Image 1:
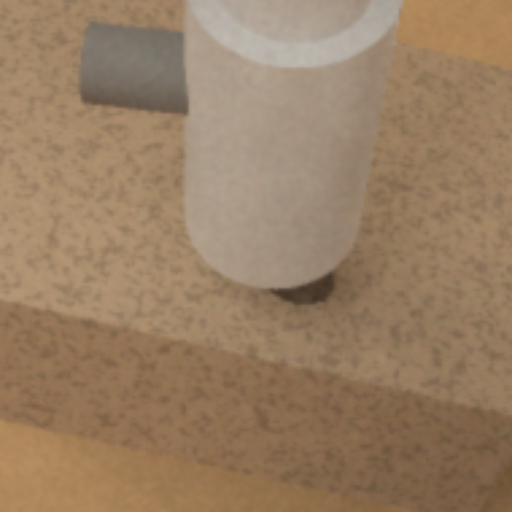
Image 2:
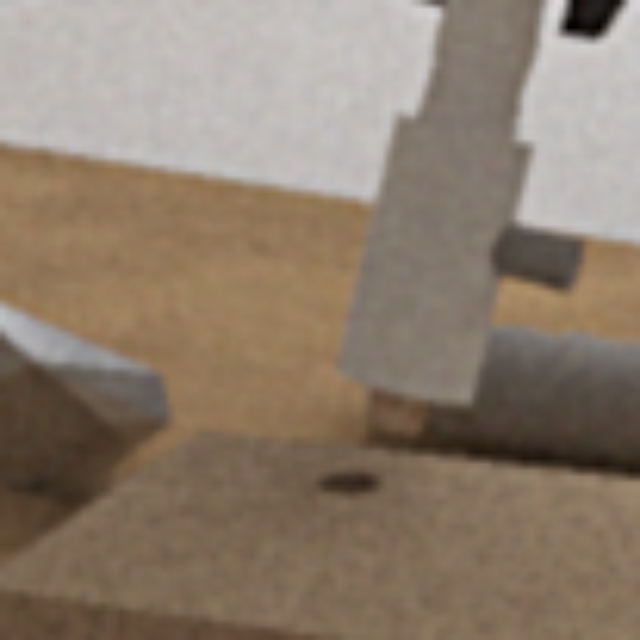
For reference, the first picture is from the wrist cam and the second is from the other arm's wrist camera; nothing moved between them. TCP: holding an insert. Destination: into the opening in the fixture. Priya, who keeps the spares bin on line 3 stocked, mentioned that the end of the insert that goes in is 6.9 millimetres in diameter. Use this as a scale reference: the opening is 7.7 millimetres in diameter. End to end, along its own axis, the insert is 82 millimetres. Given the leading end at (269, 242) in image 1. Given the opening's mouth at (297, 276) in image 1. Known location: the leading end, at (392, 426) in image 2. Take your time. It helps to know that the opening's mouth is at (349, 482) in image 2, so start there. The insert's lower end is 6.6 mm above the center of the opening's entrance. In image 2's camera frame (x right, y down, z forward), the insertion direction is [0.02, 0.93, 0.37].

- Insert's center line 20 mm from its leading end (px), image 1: (281, 114)
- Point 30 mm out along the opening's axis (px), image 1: (385, 37)
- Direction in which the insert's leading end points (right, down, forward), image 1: [0.00, 0.40, 0.92]
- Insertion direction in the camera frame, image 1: [-0.20, 0.58, 0.79]
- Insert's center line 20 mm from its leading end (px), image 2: (432, 263)
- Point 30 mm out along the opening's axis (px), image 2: (345, 239)
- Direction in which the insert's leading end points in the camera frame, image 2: [-0.23, 0.95, 0.20]
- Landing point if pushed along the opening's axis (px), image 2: (393, 478)
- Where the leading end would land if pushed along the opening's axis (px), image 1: (253, 288)
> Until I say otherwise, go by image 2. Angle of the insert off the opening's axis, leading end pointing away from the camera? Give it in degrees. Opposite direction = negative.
-10
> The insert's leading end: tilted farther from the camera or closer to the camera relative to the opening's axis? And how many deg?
10° closer
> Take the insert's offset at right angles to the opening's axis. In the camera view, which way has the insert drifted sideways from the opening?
To the right
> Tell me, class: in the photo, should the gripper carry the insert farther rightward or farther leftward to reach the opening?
It should carry it farther leftward.
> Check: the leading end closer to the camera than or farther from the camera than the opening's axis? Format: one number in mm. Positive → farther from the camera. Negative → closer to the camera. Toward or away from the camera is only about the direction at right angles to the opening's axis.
+1.4
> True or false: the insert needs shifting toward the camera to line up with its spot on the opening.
True
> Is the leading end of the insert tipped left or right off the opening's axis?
Left
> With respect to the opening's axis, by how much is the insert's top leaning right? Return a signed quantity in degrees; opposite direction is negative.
+14
